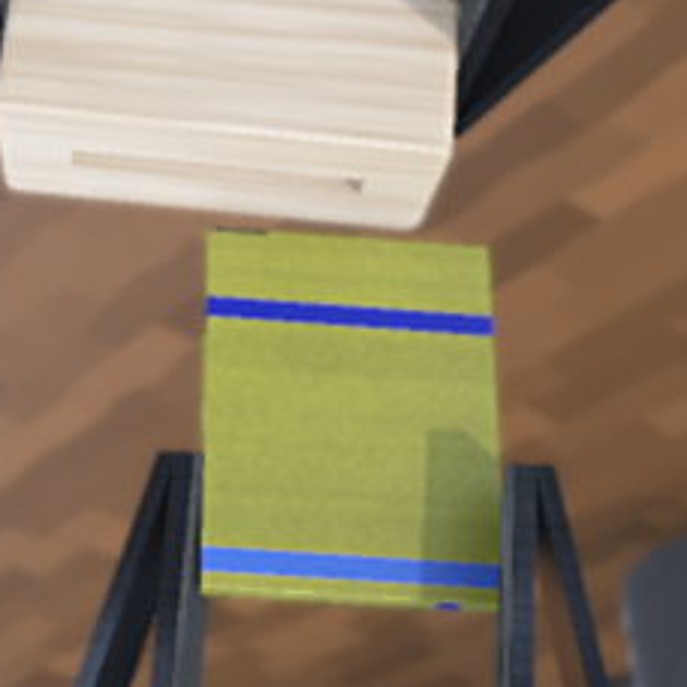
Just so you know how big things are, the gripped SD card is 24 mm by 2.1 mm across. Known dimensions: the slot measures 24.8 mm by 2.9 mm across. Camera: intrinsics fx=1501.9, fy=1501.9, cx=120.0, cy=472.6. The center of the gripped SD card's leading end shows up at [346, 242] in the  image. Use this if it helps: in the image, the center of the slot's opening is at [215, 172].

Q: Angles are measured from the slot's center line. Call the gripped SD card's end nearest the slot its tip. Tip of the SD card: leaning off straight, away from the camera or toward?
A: Away
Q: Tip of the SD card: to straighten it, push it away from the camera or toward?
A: Toward
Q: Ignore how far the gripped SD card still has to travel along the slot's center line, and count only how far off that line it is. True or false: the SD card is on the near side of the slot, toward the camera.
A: False
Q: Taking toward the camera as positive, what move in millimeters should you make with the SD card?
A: 3.9 mm
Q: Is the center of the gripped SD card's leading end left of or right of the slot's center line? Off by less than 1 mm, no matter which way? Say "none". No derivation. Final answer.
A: right
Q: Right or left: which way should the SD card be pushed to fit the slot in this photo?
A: It should be pushed to the left.
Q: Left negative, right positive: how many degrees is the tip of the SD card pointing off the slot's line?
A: -4°
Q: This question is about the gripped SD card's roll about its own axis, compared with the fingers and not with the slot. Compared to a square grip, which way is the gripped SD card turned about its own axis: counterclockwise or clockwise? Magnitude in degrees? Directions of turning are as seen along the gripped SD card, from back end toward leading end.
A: clockwise, 14 deg
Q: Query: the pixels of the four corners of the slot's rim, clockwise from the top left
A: [69, 149], [364, 179], [359, 195], [70, 165]
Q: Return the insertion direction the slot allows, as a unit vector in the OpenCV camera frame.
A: [0.11, -0.96, 0.26]
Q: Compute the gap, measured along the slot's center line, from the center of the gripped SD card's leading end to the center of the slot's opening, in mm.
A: 3.7 mm
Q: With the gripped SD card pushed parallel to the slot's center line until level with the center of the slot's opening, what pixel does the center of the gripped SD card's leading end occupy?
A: [349, 203]
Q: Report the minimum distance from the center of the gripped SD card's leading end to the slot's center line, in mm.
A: 12.2 mm
